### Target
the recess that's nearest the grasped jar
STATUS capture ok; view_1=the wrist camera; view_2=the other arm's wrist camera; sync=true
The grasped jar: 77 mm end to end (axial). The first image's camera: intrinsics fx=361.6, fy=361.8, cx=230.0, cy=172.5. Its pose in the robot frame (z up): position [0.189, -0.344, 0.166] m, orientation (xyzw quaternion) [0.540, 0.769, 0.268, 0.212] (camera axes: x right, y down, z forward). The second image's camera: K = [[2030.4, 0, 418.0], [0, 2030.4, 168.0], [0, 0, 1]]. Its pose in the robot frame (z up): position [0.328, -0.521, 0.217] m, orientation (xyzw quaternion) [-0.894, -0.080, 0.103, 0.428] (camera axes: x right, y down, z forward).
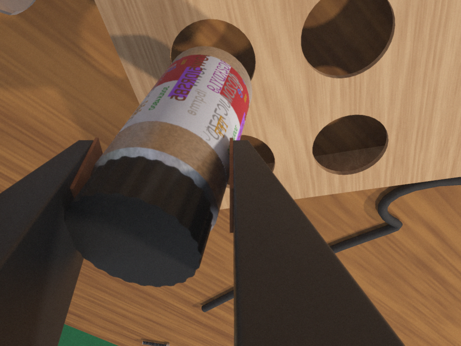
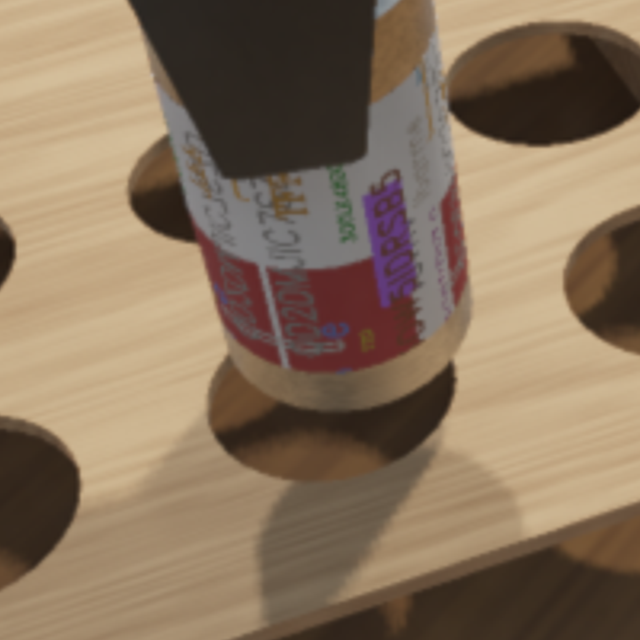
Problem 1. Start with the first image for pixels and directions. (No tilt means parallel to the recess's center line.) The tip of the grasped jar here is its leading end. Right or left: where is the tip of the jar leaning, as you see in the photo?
right
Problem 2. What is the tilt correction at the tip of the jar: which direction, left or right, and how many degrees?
Left, 8°
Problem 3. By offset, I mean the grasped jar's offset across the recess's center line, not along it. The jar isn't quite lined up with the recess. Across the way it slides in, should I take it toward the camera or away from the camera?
toward
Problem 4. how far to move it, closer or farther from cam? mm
closer, 4.2 mm
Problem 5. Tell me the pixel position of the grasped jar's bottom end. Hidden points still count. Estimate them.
(210, 87)
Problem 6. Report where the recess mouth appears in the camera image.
(212, 63)
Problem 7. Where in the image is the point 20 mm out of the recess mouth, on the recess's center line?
(208, 86)
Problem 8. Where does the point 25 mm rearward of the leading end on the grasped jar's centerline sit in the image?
(193, 121)
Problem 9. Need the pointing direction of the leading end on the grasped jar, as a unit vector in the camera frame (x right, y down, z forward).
[0.18, -0.63, 0.76]
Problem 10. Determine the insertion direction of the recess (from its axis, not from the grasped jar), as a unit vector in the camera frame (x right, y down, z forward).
[0.04, -0.64, 0.77]
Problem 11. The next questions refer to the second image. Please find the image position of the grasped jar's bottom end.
(349, 319)
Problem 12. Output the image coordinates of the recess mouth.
(331, 388)
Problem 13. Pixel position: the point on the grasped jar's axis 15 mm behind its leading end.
(334, 244)
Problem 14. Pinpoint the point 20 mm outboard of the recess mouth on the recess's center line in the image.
(309, 277)
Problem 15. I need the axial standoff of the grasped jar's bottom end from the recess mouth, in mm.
12.0
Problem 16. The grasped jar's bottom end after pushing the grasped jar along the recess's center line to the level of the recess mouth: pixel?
(361, 384)
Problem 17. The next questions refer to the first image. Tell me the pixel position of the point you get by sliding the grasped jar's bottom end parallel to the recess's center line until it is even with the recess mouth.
(212, 73)
